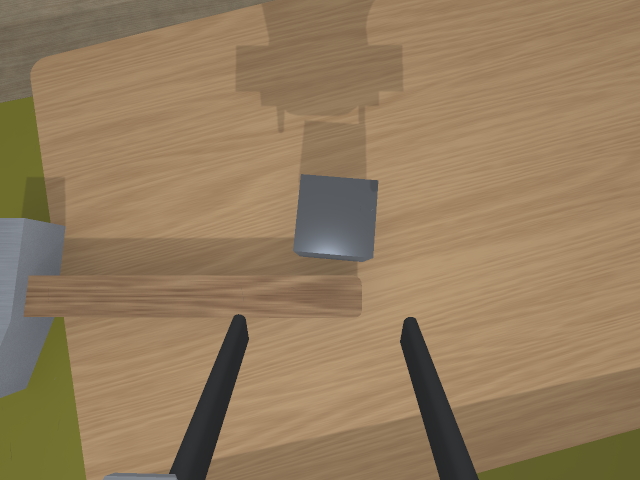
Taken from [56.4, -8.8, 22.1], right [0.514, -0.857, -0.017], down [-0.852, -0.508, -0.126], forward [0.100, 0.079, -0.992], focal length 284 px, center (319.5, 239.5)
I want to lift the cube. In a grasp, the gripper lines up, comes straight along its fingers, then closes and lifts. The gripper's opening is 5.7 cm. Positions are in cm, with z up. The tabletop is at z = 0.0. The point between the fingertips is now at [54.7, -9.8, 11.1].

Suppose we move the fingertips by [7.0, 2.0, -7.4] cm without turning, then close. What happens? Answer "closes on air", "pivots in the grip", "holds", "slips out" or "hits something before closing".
hits something before closing

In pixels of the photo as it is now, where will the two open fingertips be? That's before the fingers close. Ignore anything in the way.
[308, 197] and [395, 198]

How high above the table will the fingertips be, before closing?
3.8 cm

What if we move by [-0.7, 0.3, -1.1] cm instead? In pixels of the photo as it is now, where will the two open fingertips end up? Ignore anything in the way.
[241, 332] and [379, 334]

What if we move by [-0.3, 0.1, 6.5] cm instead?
[114, 419] and [505, 428]

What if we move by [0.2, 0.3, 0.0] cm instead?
[243, 318] and [395, 321]

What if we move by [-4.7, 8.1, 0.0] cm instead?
[4, 322] and [152, 324]
